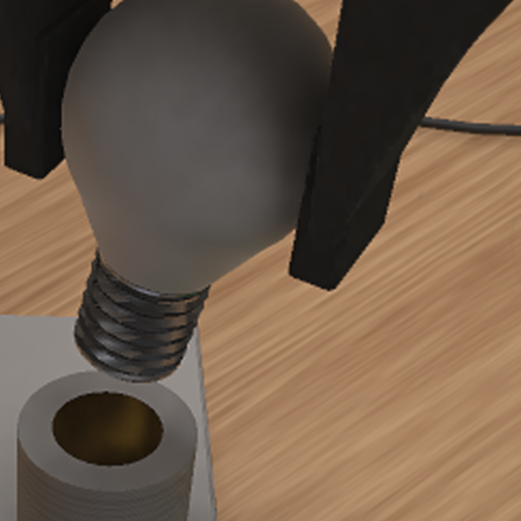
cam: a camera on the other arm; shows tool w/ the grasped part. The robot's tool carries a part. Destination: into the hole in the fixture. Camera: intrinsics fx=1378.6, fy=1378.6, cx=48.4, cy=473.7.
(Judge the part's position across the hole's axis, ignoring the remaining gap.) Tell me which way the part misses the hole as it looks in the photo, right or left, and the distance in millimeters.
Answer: Right, 2 millimeters
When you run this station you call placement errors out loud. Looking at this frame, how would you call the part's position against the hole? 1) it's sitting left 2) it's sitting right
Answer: 2
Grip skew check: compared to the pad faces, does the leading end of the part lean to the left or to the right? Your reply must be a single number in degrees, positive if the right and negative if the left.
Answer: -8.5
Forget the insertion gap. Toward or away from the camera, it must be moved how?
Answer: Away from the camera
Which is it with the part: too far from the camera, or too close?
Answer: Too close to the camera, 2 mm.
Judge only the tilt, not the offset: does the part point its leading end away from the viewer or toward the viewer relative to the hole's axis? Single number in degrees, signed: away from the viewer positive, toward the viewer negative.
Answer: 1.4
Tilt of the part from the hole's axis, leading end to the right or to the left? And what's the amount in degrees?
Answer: 11.0° left
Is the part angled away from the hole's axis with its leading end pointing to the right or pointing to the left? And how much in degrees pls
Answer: 11.0° left
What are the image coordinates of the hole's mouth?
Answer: (107, 427)
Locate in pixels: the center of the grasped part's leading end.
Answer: (127, 346)
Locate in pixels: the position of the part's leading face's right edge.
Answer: (178, 357)
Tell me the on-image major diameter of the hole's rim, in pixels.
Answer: 111
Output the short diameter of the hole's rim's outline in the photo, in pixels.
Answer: 74
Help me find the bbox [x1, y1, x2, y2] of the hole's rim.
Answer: [52, 391, 163, 466]
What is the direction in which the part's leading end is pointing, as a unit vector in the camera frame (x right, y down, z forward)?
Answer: [-0.21, 0.68, 0.70]
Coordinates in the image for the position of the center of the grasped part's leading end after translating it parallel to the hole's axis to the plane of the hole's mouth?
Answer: (120, 437)
